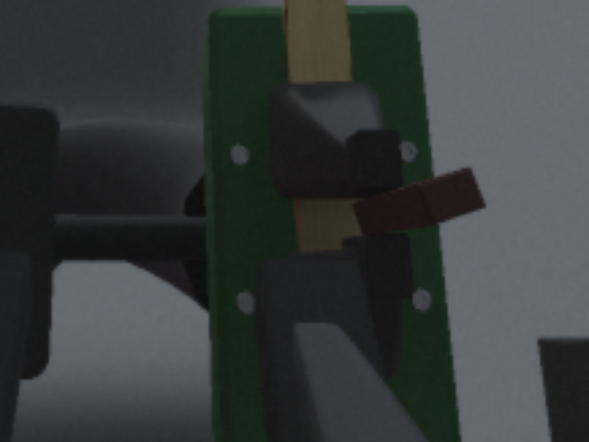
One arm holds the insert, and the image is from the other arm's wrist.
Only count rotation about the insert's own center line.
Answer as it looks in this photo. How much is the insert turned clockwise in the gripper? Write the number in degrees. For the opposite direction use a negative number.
-16

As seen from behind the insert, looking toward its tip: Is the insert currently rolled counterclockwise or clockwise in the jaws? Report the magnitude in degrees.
Clockwise, 16°

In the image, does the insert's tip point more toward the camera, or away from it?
Toward
